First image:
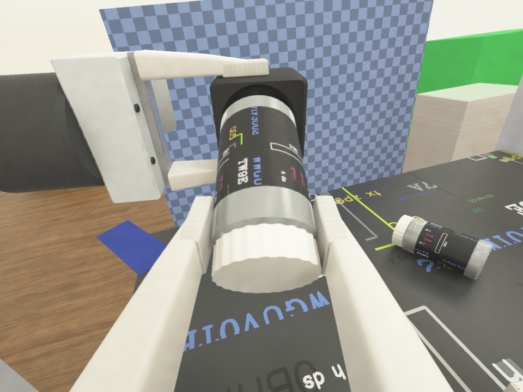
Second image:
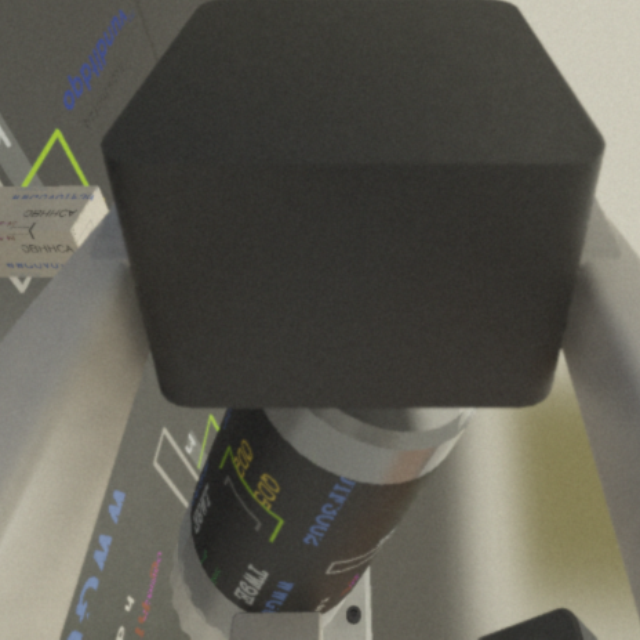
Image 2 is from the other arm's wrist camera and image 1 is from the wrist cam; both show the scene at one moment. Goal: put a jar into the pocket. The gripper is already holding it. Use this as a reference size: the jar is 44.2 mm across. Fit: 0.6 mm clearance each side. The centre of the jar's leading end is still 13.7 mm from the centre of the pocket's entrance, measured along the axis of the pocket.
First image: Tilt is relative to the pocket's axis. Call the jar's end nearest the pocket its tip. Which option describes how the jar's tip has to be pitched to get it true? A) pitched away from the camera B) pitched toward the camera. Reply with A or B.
A
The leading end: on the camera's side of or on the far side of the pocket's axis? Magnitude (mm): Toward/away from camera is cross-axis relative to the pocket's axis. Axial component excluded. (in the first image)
camera's side, 3.1 mm
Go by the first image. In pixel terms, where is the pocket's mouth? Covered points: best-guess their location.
(258, 125)
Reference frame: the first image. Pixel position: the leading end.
(258, 127)
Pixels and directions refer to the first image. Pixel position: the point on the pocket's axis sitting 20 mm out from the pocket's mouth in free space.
(259, 135)
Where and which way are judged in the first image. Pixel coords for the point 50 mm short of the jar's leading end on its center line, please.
(261, 193)
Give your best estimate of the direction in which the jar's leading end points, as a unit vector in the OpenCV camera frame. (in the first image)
[-0.05, -0.81, 0.59]
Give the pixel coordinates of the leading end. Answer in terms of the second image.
(379, 336)
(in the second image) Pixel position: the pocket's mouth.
(364, 280)
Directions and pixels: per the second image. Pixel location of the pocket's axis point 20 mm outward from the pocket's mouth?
(364, 356)
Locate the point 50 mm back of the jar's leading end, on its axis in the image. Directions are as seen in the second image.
(300, 483)
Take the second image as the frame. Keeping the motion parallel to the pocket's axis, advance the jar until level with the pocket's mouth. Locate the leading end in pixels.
(380, 282)
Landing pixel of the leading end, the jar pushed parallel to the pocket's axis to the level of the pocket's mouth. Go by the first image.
(257, 120)
